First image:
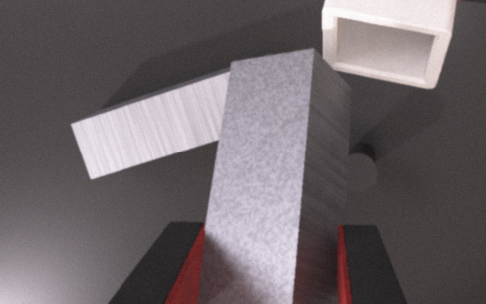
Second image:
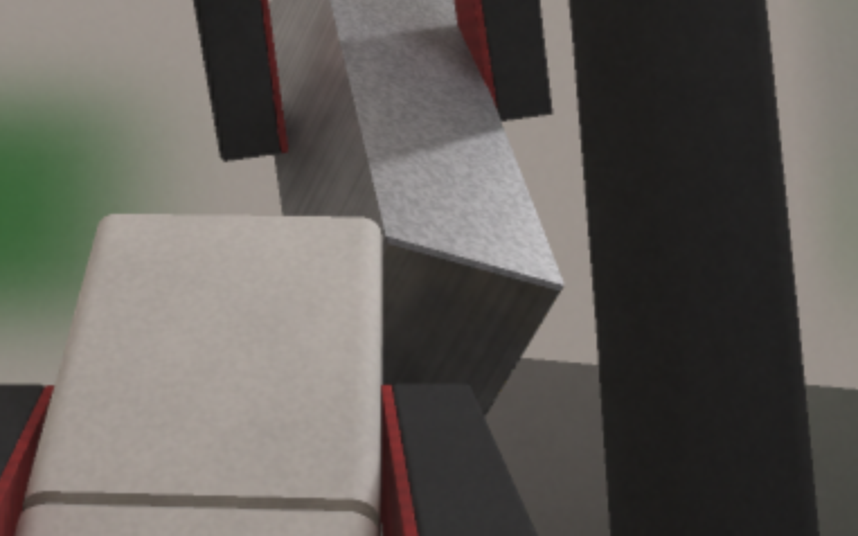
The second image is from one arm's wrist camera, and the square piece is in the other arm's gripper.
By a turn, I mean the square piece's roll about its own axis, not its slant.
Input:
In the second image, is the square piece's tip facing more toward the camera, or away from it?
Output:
toward
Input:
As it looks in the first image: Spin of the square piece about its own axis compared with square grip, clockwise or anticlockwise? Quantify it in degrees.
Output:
anticlockwise, 26 degrees
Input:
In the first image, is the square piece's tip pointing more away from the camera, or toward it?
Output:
away
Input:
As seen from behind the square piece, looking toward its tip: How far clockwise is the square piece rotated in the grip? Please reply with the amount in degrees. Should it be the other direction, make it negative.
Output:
-26
